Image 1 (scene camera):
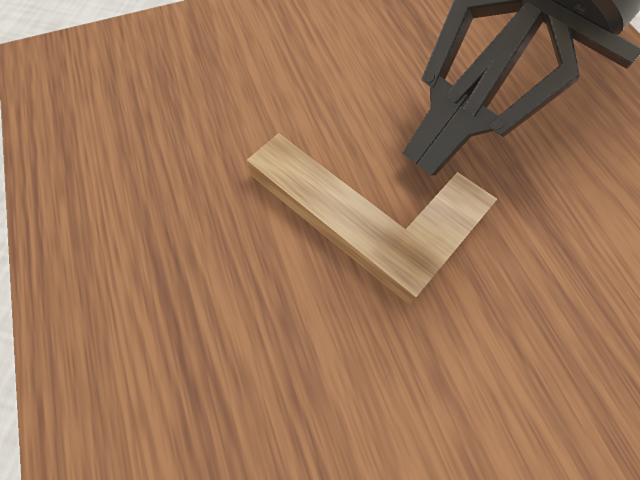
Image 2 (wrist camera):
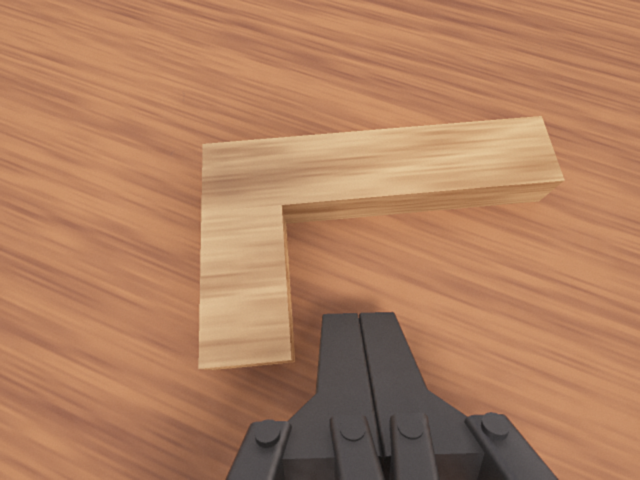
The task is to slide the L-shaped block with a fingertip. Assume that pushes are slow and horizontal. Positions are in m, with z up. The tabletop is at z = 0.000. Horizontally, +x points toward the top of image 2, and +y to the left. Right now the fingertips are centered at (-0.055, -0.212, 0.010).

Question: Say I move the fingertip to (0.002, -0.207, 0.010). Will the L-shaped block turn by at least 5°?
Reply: No.

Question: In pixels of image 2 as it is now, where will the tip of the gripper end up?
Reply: (338, 151)

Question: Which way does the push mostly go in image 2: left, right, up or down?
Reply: up

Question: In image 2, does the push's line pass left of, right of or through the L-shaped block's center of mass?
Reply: Through it
